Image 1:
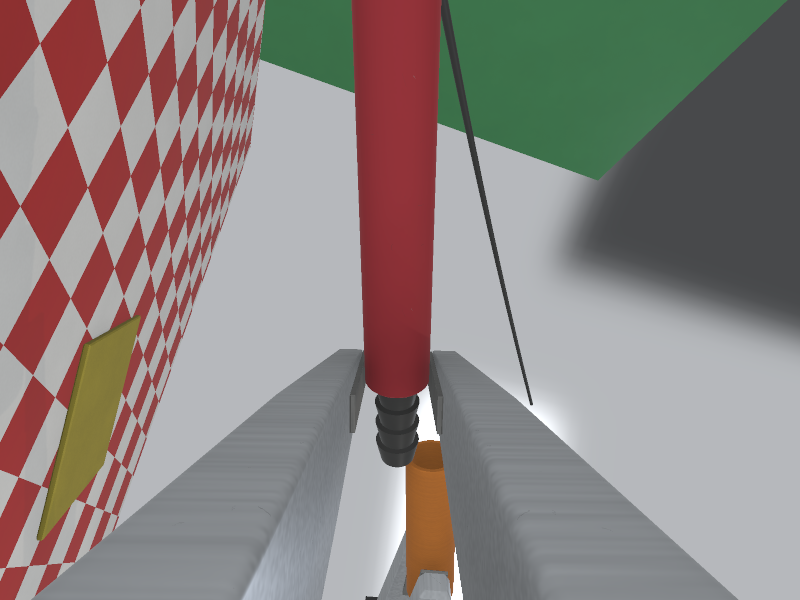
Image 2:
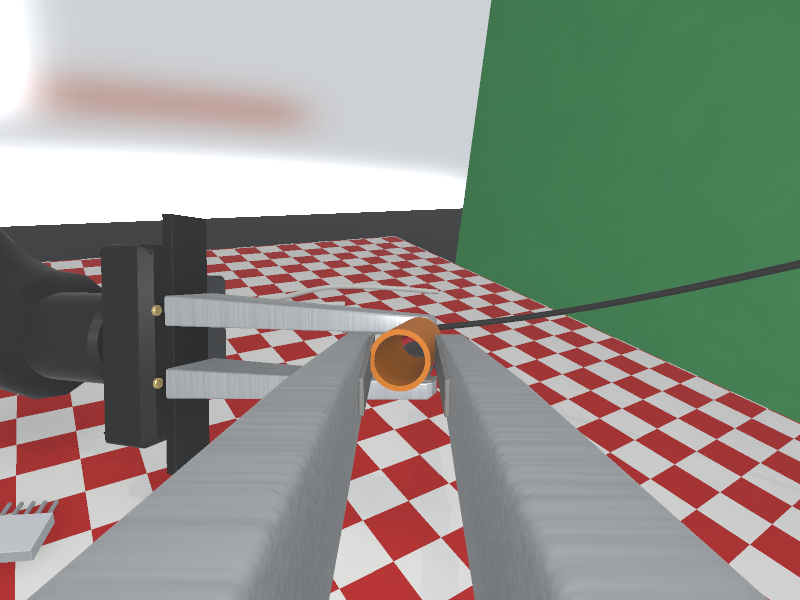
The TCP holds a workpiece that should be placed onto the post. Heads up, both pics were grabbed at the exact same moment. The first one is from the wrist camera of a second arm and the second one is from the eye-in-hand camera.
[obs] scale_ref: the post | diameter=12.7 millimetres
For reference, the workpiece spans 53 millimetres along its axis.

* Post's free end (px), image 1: [397, 455]
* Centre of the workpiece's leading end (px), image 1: [431, 455]
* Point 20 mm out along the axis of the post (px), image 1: [397, 502]
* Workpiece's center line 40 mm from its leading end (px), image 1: [430, 557]
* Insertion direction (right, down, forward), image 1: [0.01, -0.90, -0.45]
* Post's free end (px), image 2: [416, 367]
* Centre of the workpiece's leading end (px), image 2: [419, 339]
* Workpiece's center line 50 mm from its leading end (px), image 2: [401, 358]
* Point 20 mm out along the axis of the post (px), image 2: [417, 378]
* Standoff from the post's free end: 1.1 mm
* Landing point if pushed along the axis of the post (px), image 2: [419, 338]
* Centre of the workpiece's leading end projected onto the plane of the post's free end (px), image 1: [431, 452]

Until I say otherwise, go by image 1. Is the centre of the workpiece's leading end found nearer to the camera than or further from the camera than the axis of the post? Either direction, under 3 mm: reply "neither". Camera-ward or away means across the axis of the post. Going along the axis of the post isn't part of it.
neither

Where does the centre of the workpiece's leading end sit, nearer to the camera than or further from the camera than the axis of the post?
Further

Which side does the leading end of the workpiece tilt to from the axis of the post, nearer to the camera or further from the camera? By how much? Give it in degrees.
Further, 7°

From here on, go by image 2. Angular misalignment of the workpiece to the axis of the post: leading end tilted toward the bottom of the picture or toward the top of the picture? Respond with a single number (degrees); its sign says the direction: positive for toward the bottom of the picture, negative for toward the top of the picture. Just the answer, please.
1

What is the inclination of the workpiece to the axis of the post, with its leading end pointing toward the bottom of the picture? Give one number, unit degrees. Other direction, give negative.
1
